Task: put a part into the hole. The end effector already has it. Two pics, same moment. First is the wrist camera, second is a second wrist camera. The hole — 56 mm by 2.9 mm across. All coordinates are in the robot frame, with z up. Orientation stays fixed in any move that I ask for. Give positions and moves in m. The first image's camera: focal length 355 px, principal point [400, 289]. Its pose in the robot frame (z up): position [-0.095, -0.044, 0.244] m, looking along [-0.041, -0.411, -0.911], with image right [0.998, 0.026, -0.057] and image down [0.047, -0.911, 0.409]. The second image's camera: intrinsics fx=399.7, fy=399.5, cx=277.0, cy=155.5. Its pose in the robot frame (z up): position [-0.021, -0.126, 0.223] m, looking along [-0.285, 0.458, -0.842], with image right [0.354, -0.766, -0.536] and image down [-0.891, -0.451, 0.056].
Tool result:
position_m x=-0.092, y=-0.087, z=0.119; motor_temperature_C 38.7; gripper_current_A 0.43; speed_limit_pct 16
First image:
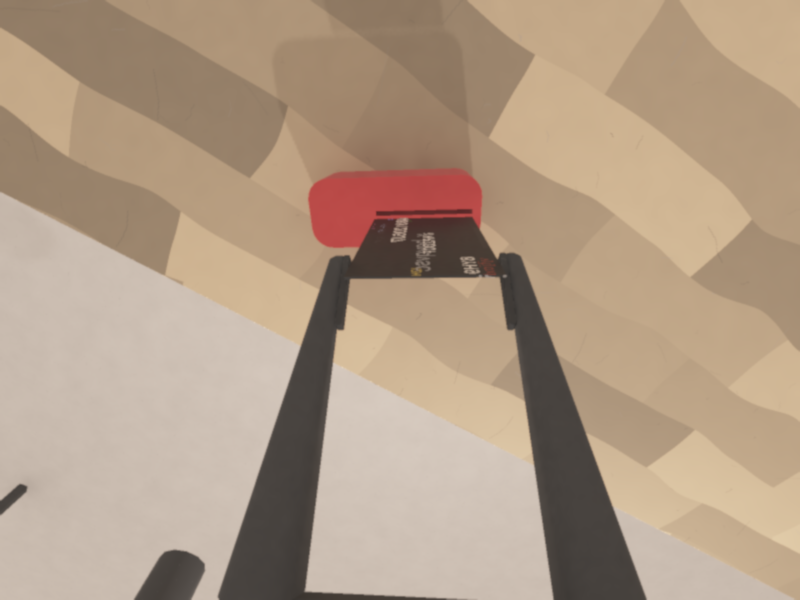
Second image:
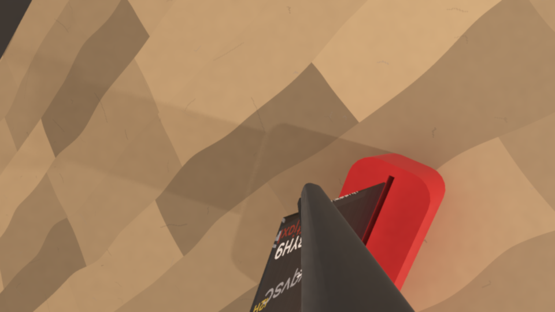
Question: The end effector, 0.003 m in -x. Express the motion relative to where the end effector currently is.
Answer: x=-0.003, y=0.000, z=0.000
